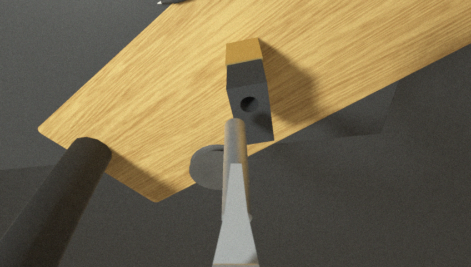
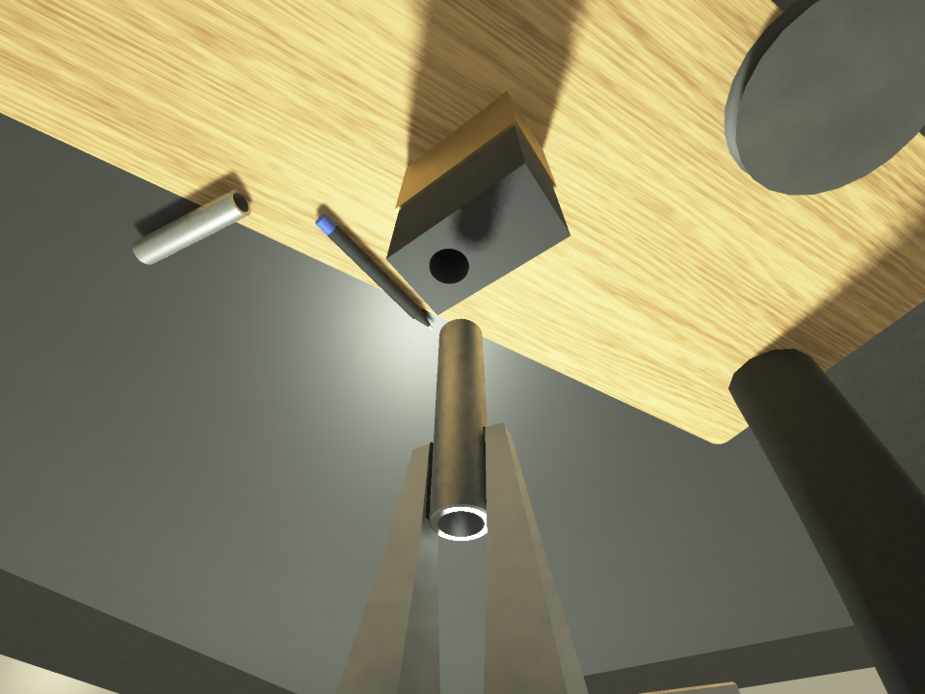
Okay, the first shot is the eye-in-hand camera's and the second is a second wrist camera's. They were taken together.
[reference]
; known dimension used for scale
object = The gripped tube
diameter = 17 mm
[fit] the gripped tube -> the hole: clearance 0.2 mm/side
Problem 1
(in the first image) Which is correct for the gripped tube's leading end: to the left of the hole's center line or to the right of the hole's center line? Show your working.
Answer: Leading end at [235, 126], hole at [249, 104]
Gap along the axis ≈ 32.8 mm
Pushed straight in, it lands at [234, 104]
Its miss has a component of 14.8 px to the left
Scale that way ≈ 1.08 px/mm
Offset = 14.8 / 1.08 = 13.7 mm
Answer: Left
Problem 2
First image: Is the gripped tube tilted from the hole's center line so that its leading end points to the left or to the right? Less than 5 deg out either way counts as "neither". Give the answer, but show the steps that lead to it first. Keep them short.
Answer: Leading end at [235, 126]
30 mm back along its center line: [235, 152]
If it were straight, that would be at [235, 152]
The difference has a component of 0.0 px to the right
At about 1.39 px/mm, that's 0.0 / 1.39 = 0.0 mm
Its rear end leans asin(0.0 / 30) = 0° that way
Answer: neither
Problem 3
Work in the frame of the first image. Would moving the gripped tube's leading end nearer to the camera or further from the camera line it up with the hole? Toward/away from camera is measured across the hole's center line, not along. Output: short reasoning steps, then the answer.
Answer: The first image: leading end at [235, 126], hole at [249, 104]
The second image: leading end at [460, 336], hole at [449, 266]
Let g be the gap along the axis, d the offset away from the first image's camera, and s the offset to the right in the first image
s ≈ -13.6 mm
In the first image it looks 16.2 mm out along the axis: 0.55 g + 0.84 d + 0.05 s = 16.2
In the second image it looks 26.9 mm out along the axis: 0.5 g - 0.47 d - 0.73 s = 26.9
Solving: g = 32.7 mm, d = -1.3 mm
Answer: Further
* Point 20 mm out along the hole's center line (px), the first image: [250, 117]
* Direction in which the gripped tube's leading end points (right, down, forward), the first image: [-0.01, -0.65, 0.76]
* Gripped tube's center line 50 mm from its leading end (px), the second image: [460, 432]
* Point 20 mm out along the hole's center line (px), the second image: [447, 291]
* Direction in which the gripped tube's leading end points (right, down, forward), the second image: [0.00, -0.62, 0.78]
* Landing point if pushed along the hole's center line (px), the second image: [461, 291]
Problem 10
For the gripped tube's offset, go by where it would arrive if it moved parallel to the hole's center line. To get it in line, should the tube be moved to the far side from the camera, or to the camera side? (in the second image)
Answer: To the camera side, 12.4 mm.
